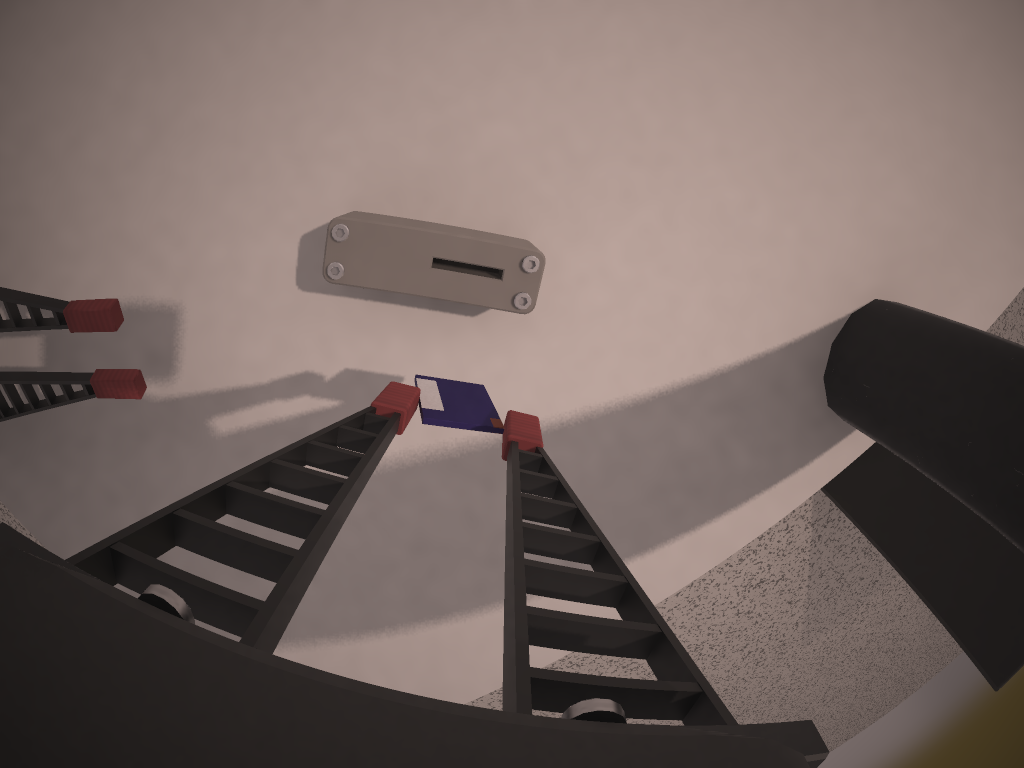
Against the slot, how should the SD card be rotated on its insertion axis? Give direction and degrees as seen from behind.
Anticlockwise 3°

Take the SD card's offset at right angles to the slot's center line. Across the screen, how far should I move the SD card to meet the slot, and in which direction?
7 mm to the right

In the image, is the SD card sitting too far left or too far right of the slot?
Left

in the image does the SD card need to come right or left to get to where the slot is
right

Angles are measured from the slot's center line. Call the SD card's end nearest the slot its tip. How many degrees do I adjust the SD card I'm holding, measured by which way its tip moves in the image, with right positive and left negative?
8°

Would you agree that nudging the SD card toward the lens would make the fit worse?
No

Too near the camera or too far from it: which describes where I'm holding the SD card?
Too far from it.
